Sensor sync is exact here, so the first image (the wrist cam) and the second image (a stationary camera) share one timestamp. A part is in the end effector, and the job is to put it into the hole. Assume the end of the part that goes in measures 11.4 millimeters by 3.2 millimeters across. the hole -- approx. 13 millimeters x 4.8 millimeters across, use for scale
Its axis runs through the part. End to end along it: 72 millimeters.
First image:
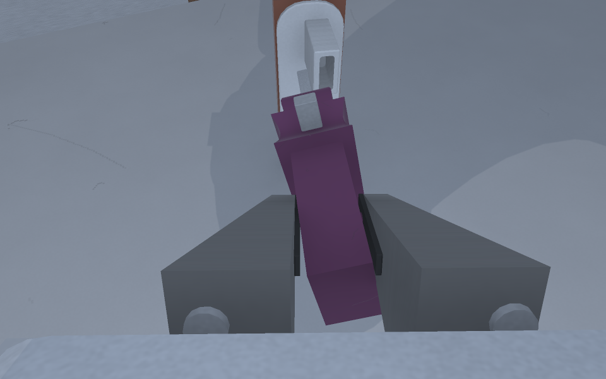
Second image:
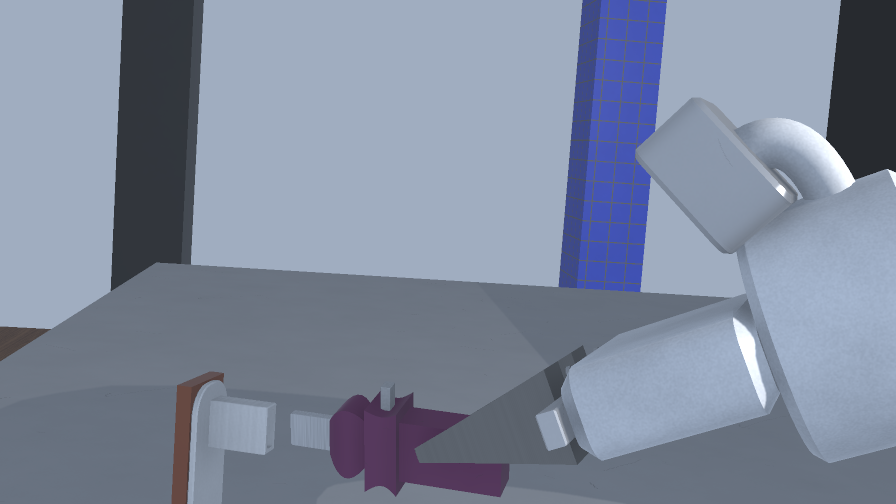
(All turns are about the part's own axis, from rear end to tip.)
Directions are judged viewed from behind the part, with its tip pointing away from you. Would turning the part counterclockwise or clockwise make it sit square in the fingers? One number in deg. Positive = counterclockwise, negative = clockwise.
-11.6
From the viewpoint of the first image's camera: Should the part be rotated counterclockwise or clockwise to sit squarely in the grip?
Clockwise
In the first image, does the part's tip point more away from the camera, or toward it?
Away
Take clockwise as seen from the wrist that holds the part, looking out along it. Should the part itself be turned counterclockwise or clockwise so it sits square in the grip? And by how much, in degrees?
Clockwise, 11.6°
